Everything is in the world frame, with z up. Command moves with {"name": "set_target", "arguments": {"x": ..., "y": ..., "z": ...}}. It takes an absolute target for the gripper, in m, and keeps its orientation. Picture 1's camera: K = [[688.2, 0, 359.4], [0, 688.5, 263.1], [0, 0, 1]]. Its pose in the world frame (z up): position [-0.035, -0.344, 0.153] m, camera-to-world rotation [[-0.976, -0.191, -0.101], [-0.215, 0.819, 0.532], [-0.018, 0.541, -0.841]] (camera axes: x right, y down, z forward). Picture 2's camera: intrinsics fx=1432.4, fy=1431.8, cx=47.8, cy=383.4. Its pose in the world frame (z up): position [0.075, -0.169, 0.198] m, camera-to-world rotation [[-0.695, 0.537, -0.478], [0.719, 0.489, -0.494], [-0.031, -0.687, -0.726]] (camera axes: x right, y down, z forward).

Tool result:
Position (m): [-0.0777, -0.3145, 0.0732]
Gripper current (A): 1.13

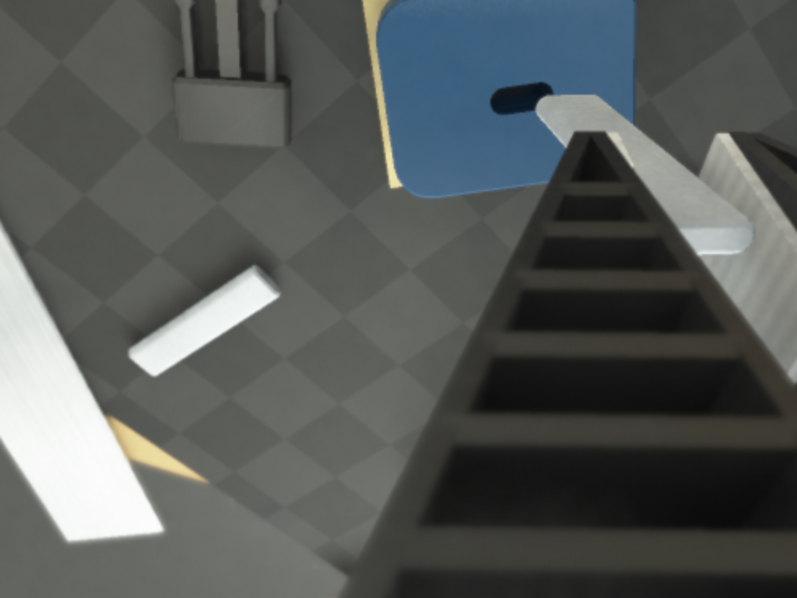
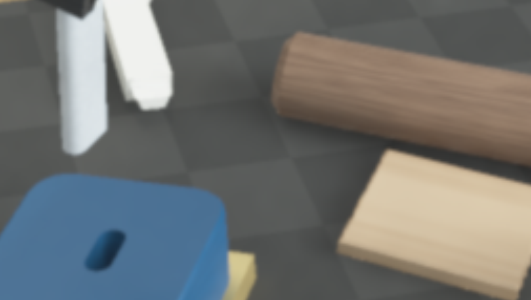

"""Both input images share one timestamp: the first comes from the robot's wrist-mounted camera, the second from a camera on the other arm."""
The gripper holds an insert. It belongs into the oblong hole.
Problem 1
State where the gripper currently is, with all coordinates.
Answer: [-0.0777, -0.3145, 0.0732]
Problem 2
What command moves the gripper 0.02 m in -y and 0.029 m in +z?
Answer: {"name": "set_target", "arguments": {"x": -0.0777, "y": -0.3345, "z": 0.1022}}
